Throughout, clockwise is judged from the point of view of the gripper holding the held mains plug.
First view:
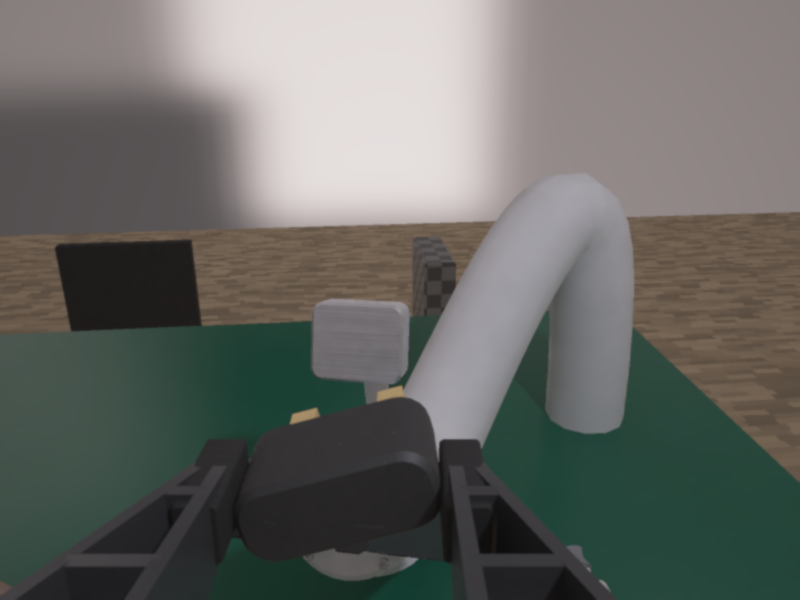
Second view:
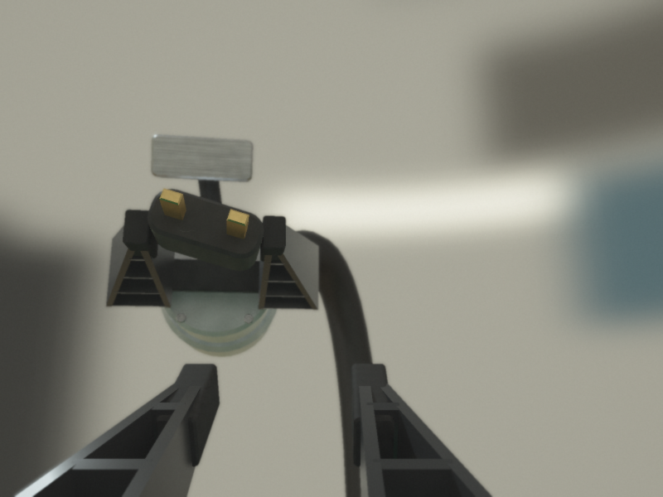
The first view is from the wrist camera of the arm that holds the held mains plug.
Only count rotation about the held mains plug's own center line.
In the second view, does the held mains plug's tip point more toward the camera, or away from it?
toward
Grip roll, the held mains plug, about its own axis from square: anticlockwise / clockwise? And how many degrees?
anticlockwise, 15 degrees
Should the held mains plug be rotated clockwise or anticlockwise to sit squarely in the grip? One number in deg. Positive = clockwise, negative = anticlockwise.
15
